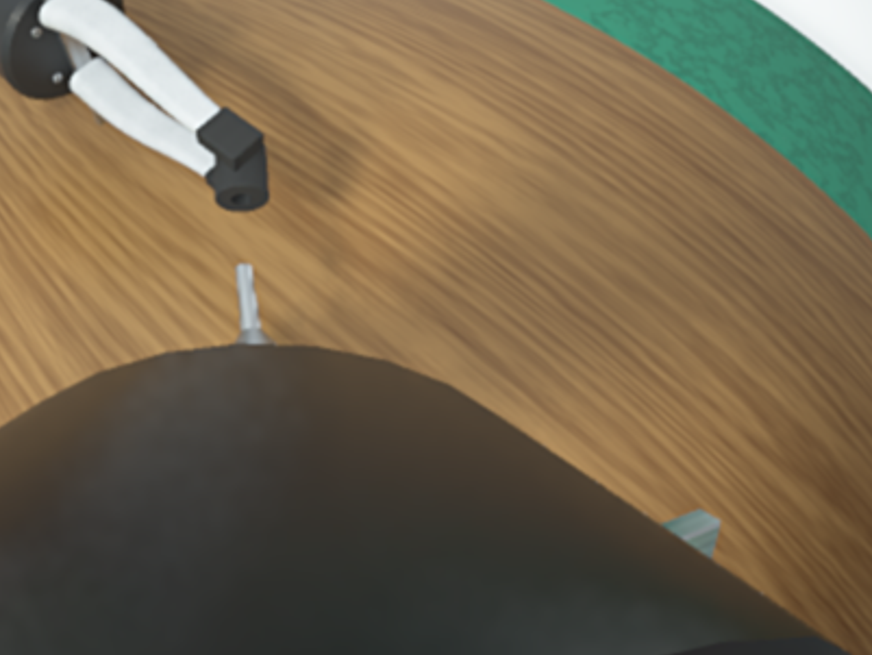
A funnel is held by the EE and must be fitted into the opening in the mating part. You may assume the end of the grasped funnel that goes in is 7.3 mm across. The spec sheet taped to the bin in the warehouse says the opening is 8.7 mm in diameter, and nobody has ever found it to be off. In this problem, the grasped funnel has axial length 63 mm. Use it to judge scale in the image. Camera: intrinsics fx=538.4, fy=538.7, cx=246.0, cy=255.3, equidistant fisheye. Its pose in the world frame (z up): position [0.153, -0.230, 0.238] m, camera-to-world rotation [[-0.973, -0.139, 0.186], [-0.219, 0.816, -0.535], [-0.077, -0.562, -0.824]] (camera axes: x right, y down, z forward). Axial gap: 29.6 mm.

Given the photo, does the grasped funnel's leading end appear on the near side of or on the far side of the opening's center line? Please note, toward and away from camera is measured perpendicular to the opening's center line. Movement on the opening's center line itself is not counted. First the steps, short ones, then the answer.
Leading end at (243, 267), opening at (241, 199)
Gap along the axis ≈ 29.6 mm
Pushed straight in, it lands at (240, 195)
Its miss has a component of 4.5 px to the near side
Scale that way ≈ 1.33 px/mm
Offset = 4.5 / 1.33 = 3.4 mm
Final answer: Near side
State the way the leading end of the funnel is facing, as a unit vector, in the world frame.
[0.31, -0.92, 0.22]
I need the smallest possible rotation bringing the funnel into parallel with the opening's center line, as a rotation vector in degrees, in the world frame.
[3, 0, -5]
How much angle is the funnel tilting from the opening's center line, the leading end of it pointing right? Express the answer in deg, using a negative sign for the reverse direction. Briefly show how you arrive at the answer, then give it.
Leading end at (243, 267)
20 mm back along its center line: (249, 321)
If it were straight, that would be at (245, 321)
The difference has a component of 4.9 px right
At about 2.93 px/mm, that's 4.9 / 2.93 = 1.7 mm
Its back end leans asin(1.7 / 20) = 5° that way, so its leading end points left
Final answer: -5
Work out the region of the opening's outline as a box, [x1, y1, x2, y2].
[230, 193, 253, 205]
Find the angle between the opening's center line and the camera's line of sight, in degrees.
60°
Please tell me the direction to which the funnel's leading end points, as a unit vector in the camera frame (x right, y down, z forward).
[-0.12, -0.92, 0.37]
